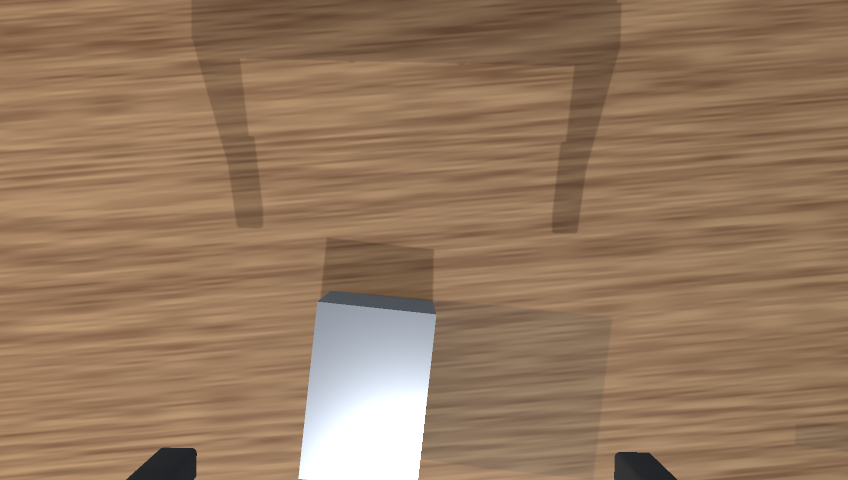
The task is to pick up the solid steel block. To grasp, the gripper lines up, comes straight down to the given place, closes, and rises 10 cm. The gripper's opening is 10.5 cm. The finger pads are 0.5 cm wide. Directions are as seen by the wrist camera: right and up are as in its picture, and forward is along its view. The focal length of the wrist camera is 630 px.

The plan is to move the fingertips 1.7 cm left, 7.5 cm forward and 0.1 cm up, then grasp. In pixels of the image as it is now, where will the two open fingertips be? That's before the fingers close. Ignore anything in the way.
(224, 387) and (508, 391)

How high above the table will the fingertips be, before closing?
2.7 cm

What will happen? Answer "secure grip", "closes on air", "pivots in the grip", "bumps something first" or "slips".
secure grip

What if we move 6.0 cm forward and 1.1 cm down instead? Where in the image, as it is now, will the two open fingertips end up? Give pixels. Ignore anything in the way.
(259, 434) and (562, 437)

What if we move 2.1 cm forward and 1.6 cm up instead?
(223, 381) and (591, 385)

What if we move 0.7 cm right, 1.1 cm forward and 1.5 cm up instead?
(239, 390) and (628, 395)

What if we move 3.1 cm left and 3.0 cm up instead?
(73, 343) and (491, 349)

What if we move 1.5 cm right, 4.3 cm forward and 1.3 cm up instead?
(293, 376) and (621, 380)
